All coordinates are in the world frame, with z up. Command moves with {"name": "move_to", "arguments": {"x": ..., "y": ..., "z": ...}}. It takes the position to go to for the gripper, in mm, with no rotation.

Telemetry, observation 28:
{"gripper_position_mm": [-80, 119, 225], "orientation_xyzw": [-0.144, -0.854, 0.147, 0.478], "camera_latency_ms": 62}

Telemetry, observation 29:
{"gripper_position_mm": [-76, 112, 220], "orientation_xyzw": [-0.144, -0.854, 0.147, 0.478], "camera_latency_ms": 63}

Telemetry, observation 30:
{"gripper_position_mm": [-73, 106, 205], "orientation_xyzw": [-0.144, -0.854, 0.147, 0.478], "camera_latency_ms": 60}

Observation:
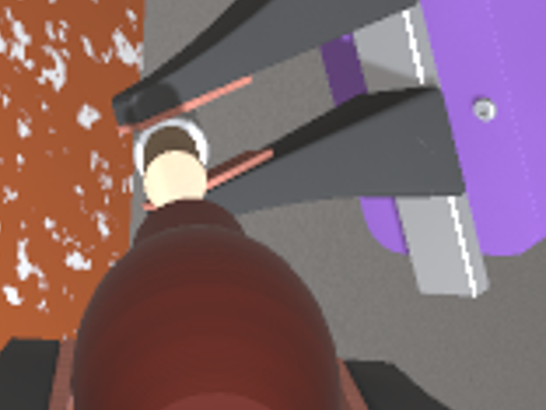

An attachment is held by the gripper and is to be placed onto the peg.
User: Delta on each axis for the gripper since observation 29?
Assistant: [3, -6, -15]
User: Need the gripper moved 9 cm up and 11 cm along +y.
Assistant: {"name": "move_to", "arguments": {"x": -73, "y": 216, "z": 295}}
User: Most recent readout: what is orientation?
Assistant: [-0.144, -0.854, 0.147, 0.478]
